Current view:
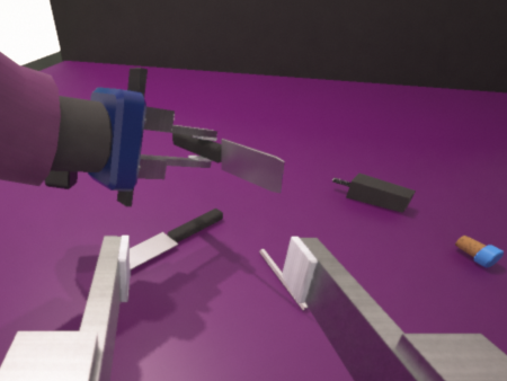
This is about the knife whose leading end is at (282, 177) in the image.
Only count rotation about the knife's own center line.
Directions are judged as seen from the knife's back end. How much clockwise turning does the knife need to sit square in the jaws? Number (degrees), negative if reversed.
-20
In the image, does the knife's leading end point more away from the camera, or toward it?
Toward
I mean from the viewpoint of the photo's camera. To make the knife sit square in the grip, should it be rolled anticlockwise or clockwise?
Clockwise
